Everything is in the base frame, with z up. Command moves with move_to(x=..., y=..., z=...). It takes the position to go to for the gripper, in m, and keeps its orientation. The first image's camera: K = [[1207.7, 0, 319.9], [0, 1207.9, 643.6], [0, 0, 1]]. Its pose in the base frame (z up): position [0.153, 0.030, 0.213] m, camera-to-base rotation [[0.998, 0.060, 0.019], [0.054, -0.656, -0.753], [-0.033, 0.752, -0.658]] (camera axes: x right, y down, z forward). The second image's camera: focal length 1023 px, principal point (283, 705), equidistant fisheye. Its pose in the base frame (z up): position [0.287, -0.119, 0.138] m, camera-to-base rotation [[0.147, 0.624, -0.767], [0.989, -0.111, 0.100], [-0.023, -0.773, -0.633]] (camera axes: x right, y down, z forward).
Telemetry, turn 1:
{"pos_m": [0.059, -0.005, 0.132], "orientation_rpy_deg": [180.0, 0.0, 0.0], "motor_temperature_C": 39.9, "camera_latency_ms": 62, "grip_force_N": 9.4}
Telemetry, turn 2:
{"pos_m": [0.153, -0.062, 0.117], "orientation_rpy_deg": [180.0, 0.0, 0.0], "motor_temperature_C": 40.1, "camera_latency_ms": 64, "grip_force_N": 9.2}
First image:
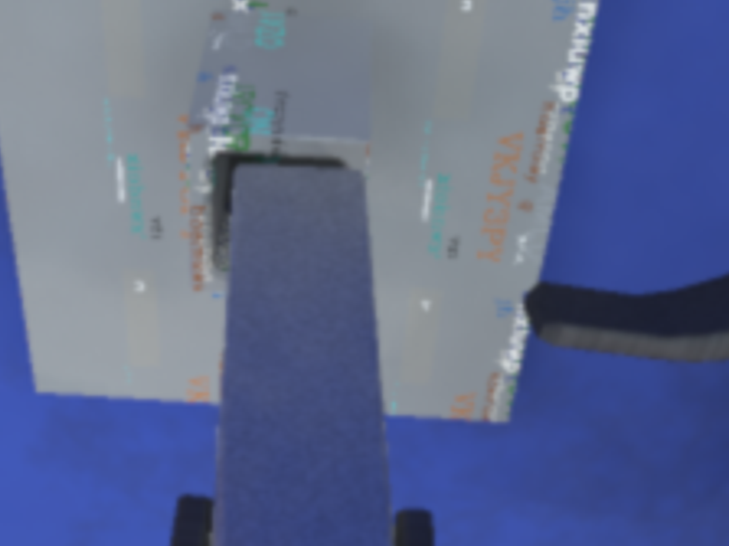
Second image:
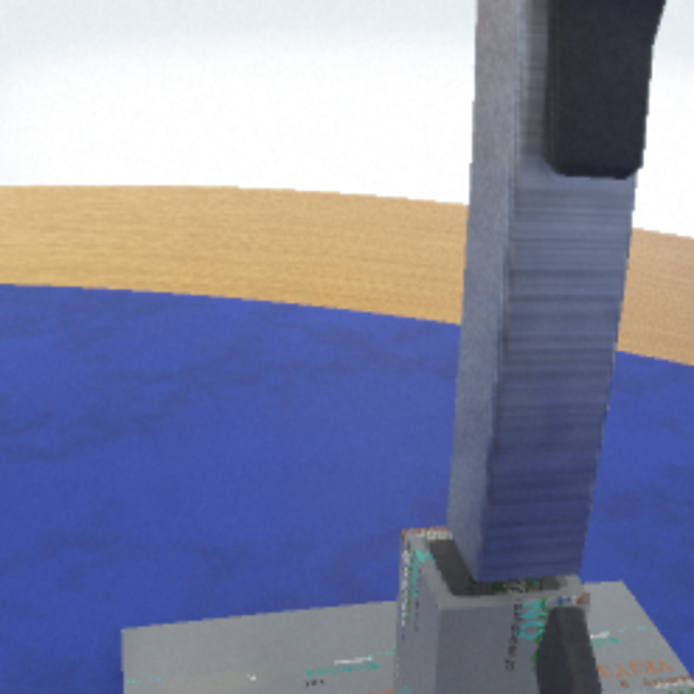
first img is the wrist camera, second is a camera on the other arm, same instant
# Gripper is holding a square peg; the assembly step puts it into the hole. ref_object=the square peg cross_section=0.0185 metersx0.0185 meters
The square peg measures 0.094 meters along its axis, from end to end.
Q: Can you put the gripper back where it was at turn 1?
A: move_to(x=0.059, y=-0.005, z=0.132)
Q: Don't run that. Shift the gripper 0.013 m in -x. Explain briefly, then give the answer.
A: Now at [0.153, -0.062, 0.117]
Move by [-0.013, 0.000, 0.000]
x: 0.153 - 0.013 = 0.140
y: -0.062 + 0.000 = -0.062
z: 0.117 + 0.000 = 0.117
Answer: move_to(x=0.140, y=-0.062, z=0.117)
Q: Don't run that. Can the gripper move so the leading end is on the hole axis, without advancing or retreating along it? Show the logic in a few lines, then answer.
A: Now at [0.153, -0.062, 0.117]
Move by [-0.003, -0.002, 0.000]
x: 0.153 - 0.003 = 0.150
y: -0.062 - 0.002 = -0.064
z: 0.117 + 0.000 = 0.117
Answer: move_to(x=0.150, y=-0.064, z=0.117)
